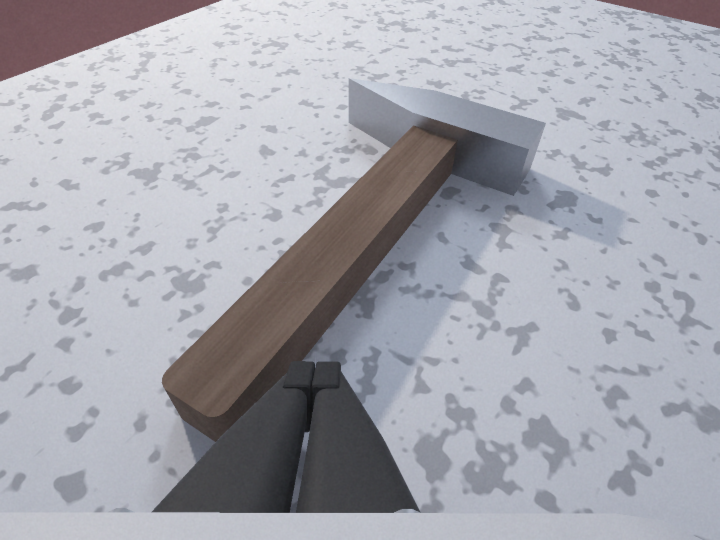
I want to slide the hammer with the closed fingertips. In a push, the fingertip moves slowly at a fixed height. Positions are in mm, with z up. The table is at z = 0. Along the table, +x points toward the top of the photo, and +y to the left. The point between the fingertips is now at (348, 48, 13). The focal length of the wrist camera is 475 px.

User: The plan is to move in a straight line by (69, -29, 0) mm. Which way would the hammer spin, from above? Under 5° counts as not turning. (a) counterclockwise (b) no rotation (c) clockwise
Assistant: b

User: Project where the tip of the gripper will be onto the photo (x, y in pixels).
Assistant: (402, 223)
